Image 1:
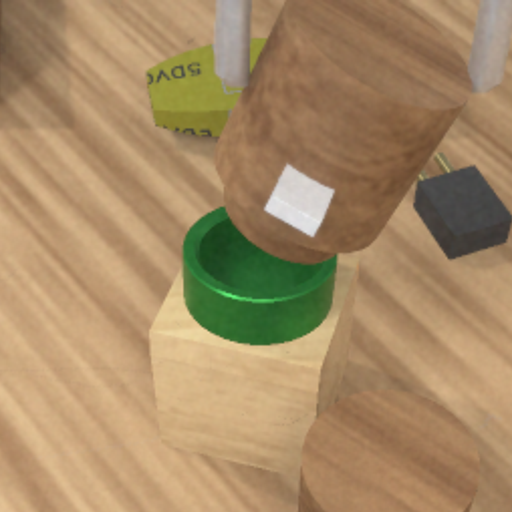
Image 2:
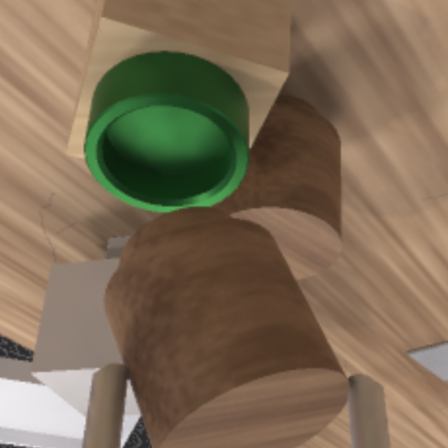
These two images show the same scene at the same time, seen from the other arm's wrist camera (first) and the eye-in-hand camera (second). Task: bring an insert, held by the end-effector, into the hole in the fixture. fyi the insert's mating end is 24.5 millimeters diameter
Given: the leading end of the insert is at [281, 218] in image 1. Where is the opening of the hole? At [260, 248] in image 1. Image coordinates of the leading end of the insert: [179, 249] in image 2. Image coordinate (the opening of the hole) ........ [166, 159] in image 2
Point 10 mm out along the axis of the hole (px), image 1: [262, 207]
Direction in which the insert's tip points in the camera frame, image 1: [-0.41, 0.58, 0.71]
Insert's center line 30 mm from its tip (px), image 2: [236, 382]
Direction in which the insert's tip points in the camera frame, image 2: [-0.34, -0.77, 0.54]
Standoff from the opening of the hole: 14.4 mm
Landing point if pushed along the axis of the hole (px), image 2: [183, 192]
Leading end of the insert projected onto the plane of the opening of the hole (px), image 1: [277, 278]
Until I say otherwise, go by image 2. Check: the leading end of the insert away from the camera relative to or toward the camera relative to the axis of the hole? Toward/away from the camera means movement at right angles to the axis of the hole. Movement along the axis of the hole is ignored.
Away
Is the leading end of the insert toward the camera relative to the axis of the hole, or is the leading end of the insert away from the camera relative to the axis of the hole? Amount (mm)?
Away, 8.9 mm
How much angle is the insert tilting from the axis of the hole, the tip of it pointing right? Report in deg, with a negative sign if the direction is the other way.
-22
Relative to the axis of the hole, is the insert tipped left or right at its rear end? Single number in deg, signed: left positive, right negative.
-22
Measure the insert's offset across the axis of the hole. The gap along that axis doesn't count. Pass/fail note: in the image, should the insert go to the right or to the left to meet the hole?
To the left
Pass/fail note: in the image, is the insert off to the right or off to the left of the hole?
Off to the right
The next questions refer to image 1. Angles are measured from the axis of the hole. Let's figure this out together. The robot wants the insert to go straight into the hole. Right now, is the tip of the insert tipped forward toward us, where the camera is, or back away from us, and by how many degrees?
Forward toward us, 2 degrees.
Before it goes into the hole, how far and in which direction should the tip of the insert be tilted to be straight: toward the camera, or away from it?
2° away from the camera
